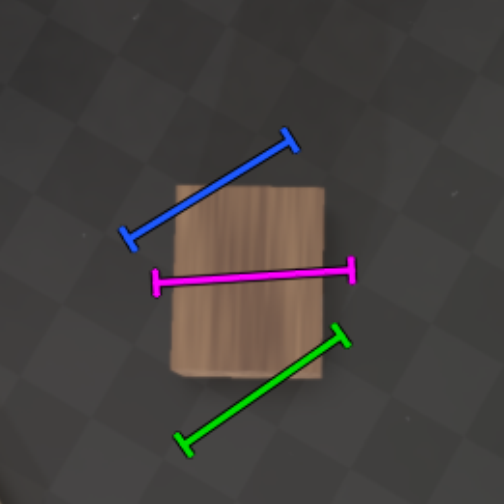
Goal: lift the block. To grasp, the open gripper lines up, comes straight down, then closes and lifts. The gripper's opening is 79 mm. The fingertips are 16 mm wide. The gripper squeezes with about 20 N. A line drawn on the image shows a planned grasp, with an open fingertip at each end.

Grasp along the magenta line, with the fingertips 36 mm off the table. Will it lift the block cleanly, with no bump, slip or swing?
Yes
